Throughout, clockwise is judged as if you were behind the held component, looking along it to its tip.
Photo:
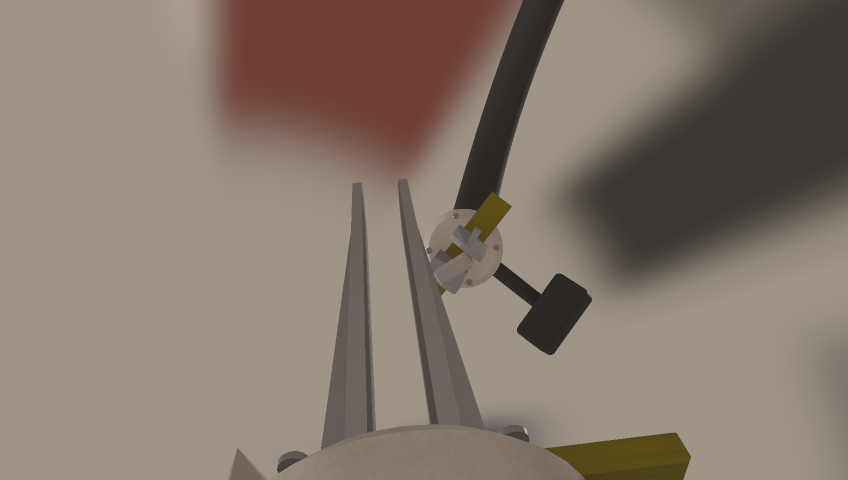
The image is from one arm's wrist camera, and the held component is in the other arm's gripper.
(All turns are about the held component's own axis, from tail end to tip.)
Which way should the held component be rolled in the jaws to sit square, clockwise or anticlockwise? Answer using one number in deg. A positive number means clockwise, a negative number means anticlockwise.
19
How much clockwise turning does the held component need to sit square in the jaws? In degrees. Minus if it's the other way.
19
